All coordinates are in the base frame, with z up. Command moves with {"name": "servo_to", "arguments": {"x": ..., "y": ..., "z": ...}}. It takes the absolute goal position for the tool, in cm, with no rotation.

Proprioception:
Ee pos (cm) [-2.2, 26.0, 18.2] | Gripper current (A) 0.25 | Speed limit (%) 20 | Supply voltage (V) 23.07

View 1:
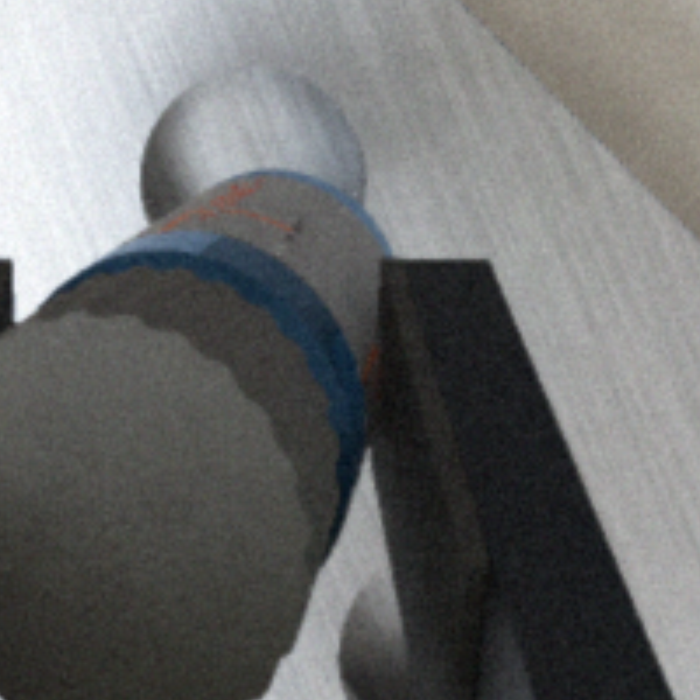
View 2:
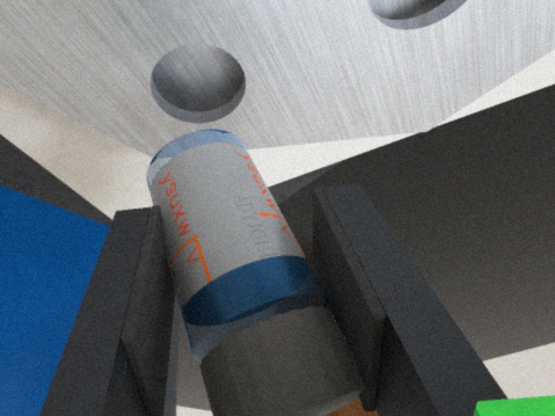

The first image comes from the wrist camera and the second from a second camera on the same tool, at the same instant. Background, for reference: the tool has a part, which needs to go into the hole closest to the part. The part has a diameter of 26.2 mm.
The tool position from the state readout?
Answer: [-2.2, 26.0, 18.2]

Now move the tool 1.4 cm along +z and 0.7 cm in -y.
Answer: {"name": "servo_to", "arguments": {"x": -2.2, "y": 25.3, "z": 19.6}}

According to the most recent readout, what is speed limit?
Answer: 20%
